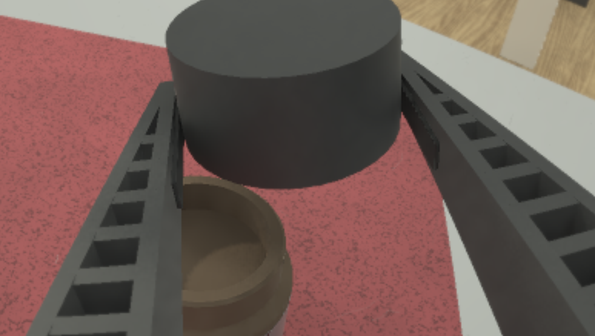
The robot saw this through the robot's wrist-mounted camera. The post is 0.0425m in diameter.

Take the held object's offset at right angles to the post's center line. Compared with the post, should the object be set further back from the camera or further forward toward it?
Further forward

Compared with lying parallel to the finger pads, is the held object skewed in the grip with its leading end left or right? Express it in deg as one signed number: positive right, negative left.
0

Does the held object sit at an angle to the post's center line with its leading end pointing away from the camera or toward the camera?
toward

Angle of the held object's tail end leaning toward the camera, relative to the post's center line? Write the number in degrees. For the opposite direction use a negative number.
-5

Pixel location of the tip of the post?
(198, 233)

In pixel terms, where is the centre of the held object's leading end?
(292, 121)

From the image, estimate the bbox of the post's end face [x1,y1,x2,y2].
[114, 175, 282, 301]

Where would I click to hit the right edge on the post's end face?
(282, 240)

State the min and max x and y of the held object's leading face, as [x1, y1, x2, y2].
[185, 69, 400, 190]

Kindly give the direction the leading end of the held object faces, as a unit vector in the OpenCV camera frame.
[0.10, 0.88, 0.46]

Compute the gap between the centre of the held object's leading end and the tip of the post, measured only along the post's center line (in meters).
0.0301 m

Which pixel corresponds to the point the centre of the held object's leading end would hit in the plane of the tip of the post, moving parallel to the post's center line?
(278, 214)
